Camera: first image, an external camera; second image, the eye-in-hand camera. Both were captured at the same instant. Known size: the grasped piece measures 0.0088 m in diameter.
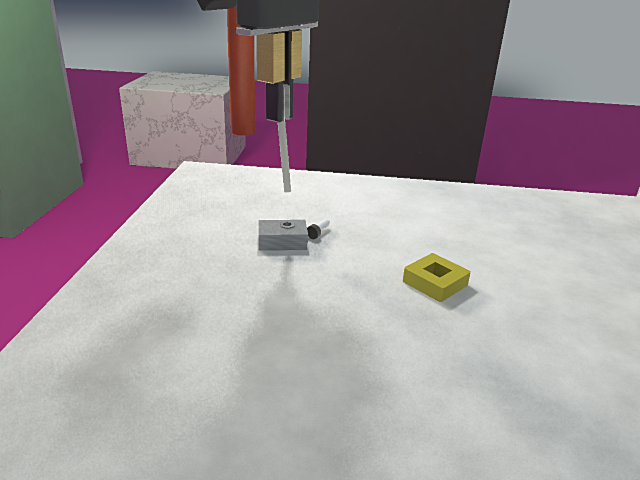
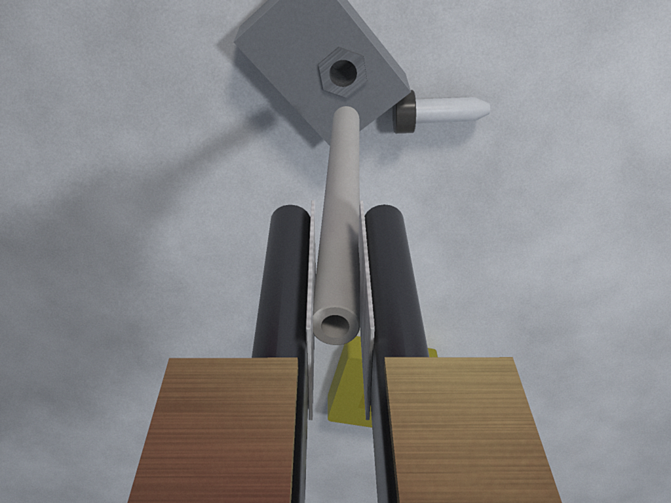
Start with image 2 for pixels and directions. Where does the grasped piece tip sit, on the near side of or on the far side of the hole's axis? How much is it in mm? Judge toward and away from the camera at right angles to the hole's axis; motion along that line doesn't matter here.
0 mm
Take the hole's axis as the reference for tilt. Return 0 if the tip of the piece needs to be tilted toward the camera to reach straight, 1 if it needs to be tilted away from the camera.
0
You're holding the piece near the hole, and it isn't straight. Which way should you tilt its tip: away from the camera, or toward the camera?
toward
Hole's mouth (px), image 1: (287, 224)
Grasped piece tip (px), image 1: (287, 191)
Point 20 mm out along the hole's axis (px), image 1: (287, 209)
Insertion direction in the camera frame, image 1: [-0.04, 0.88, 0.48]
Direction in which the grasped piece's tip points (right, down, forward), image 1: [0.06, 0.88, 0.46]
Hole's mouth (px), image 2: (343, 73)
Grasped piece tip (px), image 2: (346, 119)
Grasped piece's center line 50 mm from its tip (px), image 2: (342, 178)
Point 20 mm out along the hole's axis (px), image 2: (344, 92)
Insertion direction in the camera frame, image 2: [0.00, -0.58, 0.82]
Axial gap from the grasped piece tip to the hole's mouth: 45 mm
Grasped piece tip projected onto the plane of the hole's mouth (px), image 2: (343, 72)
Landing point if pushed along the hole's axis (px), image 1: (287, 224)
